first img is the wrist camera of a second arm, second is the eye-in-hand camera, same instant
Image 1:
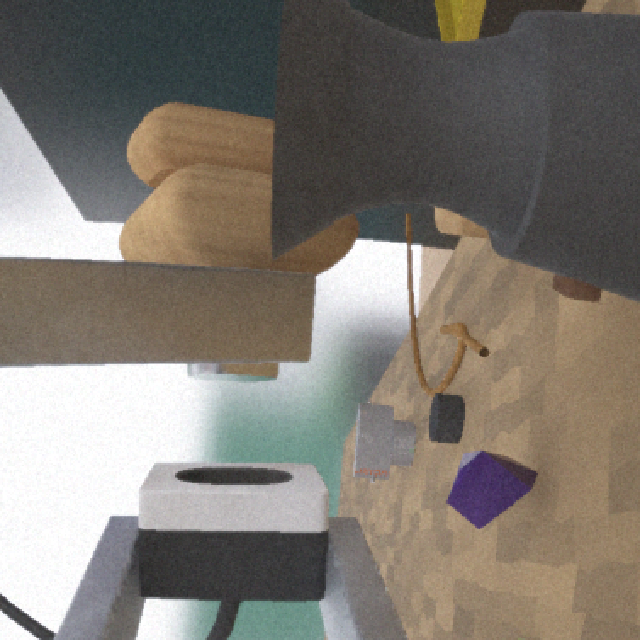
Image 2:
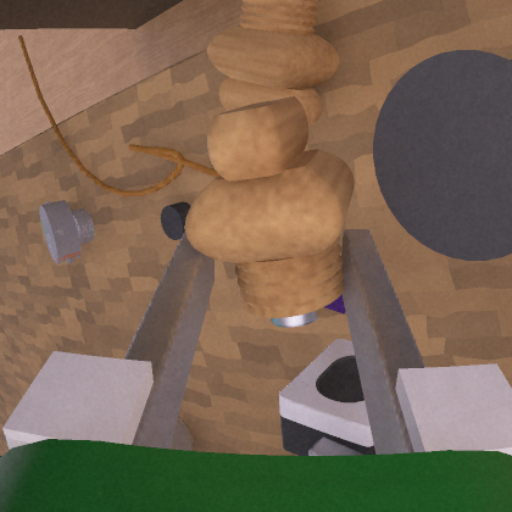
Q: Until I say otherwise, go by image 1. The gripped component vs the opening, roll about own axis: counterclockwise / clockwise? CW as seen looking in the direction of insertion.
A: counterclockwise

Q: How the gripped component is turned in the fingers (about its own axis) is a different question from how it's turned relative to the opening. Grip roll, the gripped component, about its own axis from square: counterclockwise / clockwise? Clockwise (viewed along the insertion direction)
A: clockwise

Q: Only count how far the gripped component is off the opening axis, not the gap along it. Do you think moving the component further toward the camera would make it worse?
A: No

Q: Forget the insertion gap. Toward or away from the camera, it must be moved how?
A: Toward the camera

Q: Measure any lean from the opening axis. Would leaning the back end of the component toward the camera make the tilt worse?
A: No

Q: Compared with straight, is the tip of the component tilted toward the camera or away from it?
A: The tip is tilted 9° toward the camera.

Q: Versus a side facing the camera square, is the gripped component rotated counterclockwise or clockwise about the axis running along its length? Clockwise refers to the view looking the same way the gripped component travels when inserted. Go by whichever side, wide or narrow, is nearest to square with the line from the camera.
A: counterclockwise
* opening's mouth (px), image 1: (234, 475)
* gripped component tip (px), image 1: (232, 378)
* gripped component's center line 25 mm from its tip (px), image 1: (233, 280)
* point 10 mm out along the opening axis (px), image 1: (234, 432)
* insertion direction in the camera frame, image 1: [-0.01, 0.99, 0.13]
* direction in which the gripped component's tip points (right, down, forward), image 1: [-0.01, 1.00, -0.04]
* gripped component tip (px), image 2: (298, 311)
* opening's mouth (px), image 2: (352, 377)
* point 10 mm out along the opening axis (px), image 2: (353, 353)
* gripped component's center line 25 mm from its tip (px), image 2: (284, 240)
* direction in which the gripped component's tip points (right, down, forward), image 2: [0.18, 0.97, 0.14]
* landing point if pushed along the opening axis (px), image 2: (301, 363)
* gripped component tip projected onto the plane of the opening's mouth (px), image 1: (231, 460)

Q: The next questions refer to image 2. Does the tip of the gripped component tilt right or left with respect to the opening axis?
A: right
